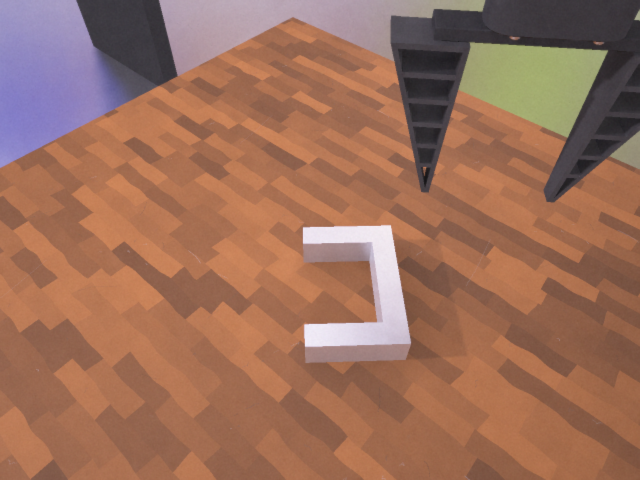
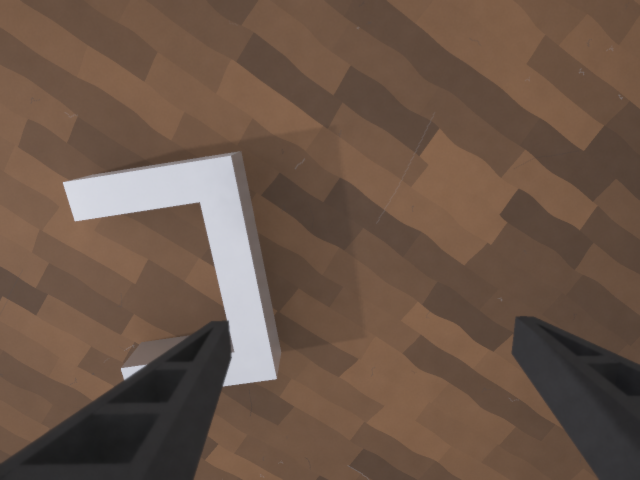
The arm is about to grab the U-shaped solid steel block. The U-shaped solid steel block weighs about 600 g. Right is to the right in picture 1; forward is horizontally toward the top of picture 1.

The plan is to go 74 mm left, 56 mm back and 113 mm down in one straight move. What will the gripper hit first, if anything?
The U-shaped solid steel block
